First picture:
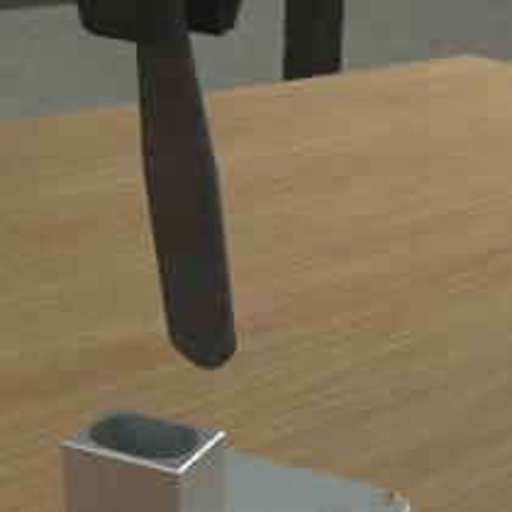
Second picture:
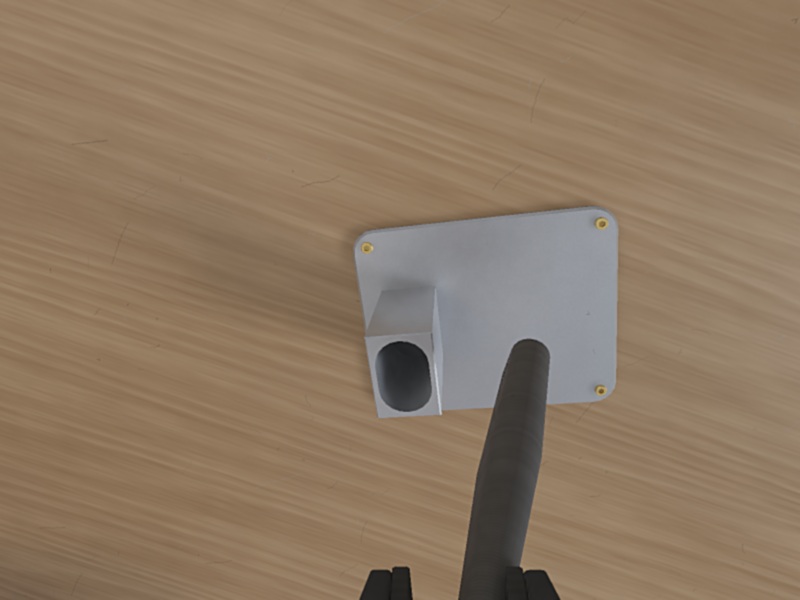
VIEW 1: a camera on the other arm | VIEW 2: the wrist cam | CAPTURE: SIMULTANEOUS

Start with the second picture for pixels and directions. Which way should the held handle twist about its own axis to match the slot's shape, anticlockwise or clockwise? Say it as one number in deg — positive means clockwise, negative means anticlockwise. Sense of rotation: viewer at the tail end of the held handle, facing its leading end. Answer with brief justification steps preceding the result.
Across its leading end, its midline runs from (515, 356) to (537, 364)
Matched to the slot, that would run from (515, 360) to (538, 361)
So it's rolled about 21° clockwise
So: -21
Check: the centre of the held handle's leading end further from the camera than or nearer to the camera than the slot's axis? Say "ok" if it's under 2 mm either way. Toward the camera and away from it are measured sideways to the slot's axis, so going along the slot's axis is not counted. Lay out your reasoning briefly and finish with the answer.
The second picture: leading end at (526, 360), slot at (403, 377)
The first picture: leading end at (204, 358), slot at (143, 436)
Let g be the gap along the axis, d the offset away from the second picture's camera, and s the offset to the right in the second picture
s ≈ 33.1 mm
In the second picture it looks -9.8 mm out along the axis: 0.49 g + 0.84 d - 0.21 s = -9.8
In the first picture it looks 16.5 mm out along the axis: 0.89 g - 0.25 d + 0.39 s = 16.5
Solving: g = 2.6 mm, d = -4.9 mm
So: nearer
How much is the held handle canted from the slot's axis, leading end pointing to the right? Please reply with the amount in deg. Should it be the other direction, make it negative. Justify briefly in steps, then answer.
Leading end at (526, 360)
50 mm back along its center line: (503, 492)
If it were straight, that would be at (570, 497)
The difference has a component of 65.3 px to the left
At about 6.01 px/mm, that's 65.3 / 6.01 = 10.9 mm
Its tail end leans asin(10.9 / 50) = 13° that way, so its leading end points to the right
So: 13
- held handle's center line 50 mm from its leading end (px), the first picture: (176, 140)
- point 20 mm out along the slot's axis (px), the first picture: (140, 340)
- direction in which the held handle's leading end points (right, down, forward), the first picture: [0.08, 0.75, 0.65]
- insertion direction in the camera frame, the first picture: [-0.02, 0.87, 0.50]
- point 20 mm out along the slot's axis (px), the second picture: (396, 418)
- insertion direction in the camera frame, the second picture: [0.10, -0.34, 0.94]
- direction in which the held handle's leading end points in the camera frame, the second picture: [0.32, -0.34, 0.89]
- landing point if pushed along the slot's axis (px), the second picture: (525, 356)
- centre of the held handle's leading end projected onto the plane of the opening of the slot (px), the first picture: (204, 369)
